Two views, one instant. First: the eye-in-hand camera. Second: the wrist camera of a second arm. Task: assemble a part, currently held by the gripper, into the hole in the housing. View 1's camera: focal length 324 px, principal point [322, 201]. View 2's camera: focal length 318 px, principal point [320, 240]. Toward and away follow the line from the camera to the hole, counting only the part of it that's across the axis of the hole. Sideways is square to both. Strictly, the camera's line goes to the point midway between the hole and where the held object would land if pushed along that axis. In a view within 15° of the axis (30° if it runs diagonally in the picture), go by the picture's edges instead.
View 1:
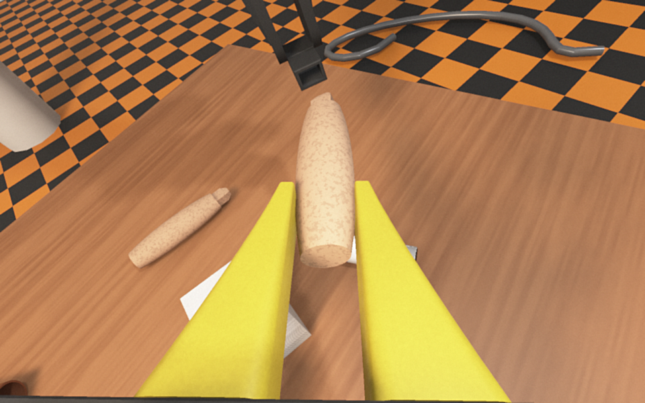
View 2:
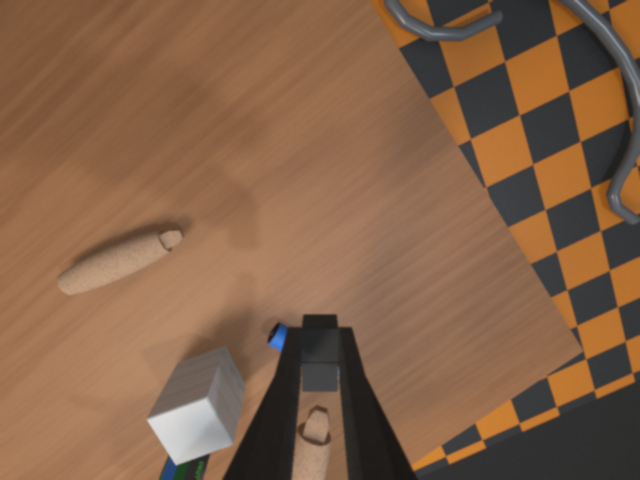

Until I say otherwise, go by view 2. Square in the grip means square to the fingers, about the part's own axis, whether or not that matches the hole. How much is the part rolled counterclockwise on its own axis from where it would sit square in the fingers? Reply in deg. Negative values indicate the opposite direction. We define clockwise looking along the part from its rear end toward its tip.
23
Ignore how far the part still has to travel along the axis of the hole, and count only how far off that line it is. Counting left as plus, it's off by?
-0.6 mm
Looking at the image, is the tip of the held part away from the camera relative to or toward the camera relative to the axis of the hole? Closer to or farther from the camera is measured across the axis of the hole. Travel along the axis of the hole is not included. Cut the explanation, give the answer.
Away
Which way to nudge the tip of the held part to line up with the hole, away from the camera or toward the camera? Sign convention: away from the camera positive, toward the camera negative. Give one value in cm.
-0.24
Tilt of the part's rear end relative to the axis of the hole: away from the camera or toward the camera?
Toward
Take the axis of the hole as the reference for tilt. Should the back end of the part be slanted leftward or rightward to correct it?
It should be slanted rightward.
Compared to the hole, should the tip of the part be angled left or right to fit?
Left.
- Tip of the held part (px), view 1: [323, 97]
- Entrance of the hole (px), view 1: [311, 76]
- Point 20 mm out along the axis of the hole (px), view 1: [325, 103]
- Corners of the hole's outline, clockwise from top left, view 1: [297, 73], [319, 63], [323, 78], [303, 87]
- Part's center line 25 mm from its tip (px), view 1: [324, 139]
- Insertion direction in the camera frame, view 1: [-0.28, -0.73, 0.62]
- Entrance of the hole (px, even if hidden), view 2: [319, 382]
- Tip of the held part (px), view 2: [321, 409]
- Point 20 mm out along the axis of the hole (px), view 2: [319, 430]
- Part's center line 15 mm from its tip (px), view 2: [311, 444]
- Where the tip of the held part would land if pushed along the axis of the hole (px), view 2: [321, 378]
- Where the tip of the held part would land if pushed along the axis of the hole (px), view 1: [314, 80]
